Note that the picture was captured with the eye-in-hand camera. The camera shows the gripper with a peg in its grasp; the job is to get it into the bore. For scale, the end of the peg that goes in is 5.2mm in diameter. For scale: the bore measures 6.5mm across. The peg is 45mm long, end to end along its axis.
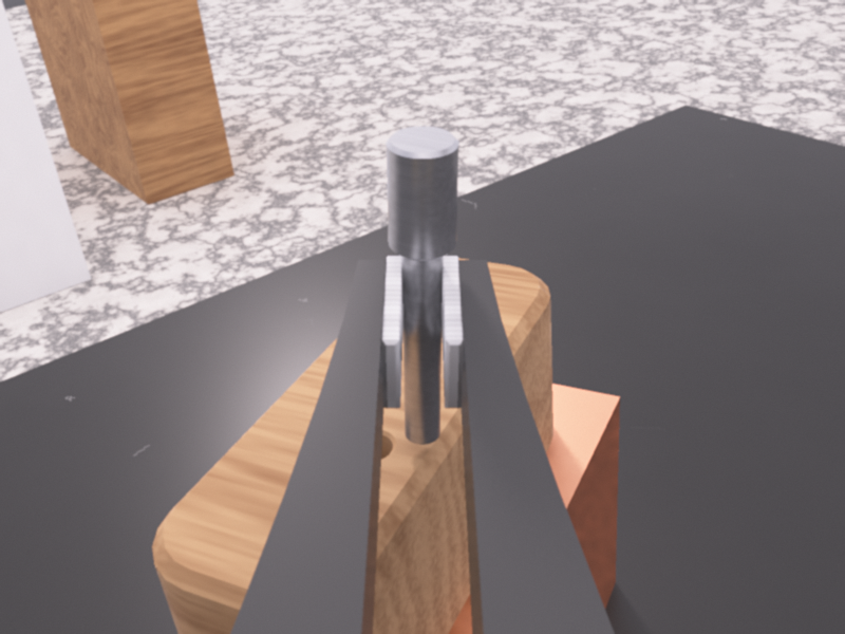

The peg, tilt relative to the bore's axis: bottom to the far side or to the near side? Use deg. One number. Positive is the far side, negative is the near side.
3.9
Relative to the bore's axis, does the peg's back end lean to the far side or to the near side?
near side
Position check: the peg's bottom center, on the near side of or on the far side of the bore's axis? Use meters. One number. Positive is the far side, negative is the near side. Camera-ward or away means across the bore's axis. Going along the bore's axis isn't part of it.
-0.0013
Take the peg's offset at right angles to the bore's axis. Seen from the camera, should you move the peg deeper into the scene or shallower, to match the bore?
Deeper
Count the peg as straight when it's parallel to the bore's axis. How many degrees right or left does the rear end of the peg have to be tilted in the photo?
4.9° left.
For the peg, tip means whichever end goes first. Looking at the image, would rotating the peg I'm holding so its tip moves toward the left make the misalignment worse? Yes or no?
Yes
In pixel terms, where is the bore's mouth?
(370, 445)
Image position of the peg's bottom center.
(422, 432)
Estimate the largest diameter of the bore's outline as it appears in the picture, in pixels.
44
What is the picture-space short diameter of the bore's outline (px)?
28
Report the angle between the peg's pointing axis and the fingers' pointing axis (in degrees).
90.0
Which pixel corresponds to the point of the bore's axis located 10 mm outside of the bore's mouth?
(361, 390)
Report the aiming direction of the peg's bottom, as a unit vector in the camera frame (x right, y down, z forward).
[0.00, 0.82, 0.57]
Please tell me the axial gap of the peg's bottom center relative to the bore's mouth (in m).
0.0020
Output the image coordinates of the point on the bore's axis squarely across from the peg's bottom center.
(368, 434)
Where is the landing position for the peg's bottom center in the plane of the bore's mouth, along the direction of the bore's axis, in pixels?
(423, 443)
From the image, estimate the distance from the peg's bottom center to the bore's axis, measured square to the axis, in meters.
0.0078
